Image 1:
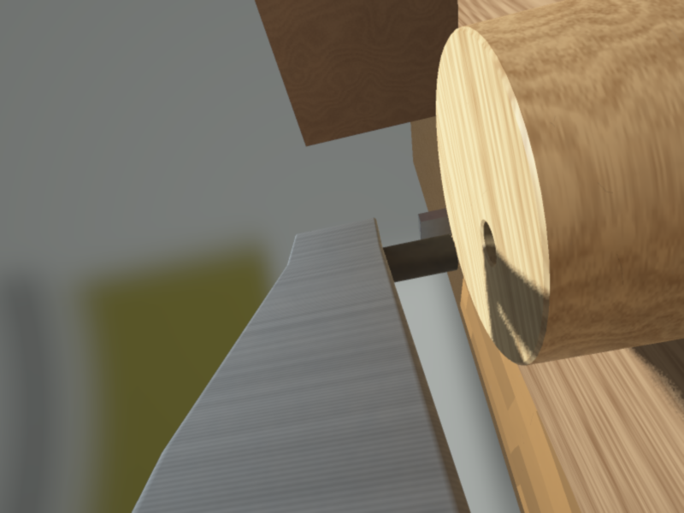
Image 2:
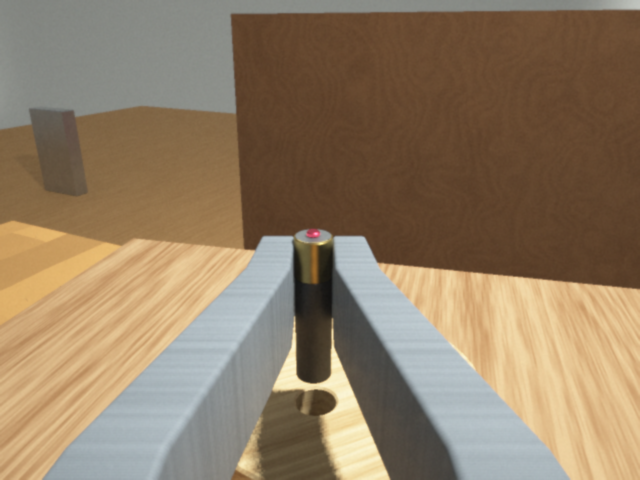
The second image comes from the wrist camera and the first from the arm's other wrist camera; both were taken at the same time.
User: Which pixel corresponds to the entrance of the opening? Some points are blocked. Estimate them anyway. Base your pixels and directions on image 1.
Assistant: [487, 243]
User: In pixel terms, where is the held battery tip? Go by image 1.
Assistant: [453, 251]
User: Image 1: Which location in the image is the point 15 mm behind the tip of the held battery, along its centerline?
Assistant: [401, 262]
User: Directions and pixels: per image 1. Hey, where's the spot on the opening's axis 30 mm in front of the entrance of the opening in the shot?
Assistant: [381, 265]
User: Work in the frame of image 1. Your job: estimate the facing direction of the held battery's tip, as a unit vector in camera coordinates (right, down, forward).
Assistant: [0.97, -0.20, -0.10]
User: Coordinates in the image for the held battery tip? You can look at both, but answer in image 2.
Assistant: [313, 373]
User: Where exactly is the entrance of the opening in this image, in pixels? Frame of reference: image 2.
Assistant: [316, 400]
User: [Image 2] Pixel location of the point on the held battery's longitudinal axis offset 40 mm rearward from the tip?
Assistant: [313, 249]
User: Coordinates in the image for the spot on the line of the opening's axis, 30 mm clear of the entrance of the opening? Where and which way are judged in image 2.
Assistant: [316, 313]
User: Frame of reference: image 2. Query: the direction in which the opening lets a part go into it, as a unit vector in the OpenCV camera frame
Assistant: [0.00, 0.93, 0.38]
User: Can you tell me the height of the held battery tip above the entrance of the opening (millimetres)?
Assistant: 9.3 mm
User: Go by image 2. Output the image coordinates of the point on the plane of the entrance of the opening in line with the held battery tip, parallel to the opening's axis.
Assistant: [313, 399]
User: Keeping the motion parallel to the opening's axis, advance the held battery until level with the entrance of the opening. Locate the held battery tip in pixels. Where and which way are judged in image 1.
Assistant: [487, 244]
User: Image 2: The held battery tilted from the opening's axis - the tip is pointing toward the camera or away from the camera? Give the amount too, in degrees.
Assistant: 0°
